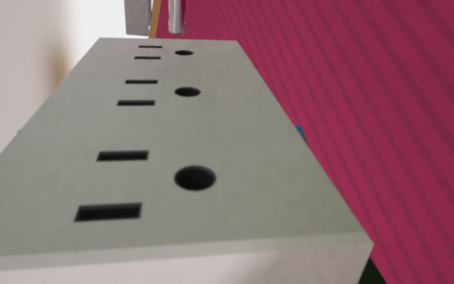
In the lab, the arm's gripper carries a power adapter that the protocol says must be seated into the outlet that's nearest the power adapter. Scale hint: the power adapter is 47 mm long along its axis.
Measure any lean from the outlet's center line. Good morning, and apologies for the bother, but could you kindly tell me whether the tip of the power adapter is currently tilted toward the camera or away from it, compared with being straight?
Away

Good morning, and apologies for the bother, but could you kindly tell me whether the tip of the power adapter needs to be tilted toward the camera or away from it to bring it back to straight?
Toward

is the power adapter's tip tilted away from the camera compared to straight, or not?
yes

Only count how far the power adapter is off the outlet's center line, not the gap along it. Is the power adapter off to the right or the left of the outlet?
It's off to the left.

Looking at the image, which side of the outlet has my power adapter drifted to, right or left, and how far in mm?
Left, 2.3 mm

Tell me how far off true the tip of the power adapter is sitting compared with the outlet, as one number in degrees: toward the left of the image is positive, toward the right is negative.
3°
